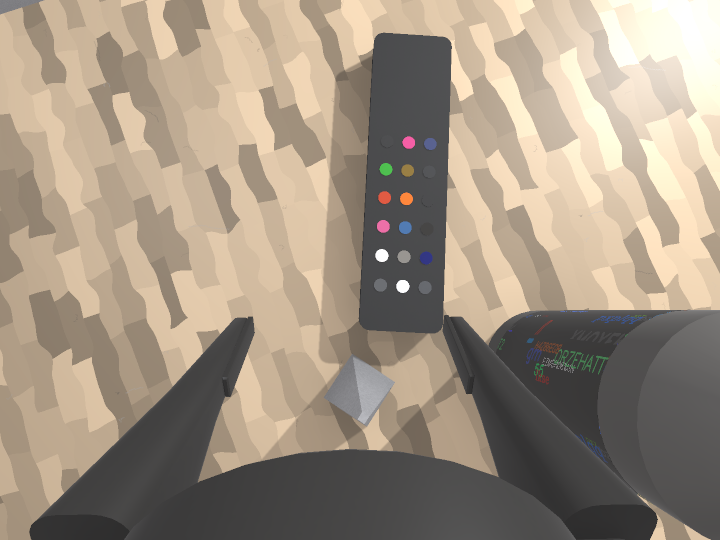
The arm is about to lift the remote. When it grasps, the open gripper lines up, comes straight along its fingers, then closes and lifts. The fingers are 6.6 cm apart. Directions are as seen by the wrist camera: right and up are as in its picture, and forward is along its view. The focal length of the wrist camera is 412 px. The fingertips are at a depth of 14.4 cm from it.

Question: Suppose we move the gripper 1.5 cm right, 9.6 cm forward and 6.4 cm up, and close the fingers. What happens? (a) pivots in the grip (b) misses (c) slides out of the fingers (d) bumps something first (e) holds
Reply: d
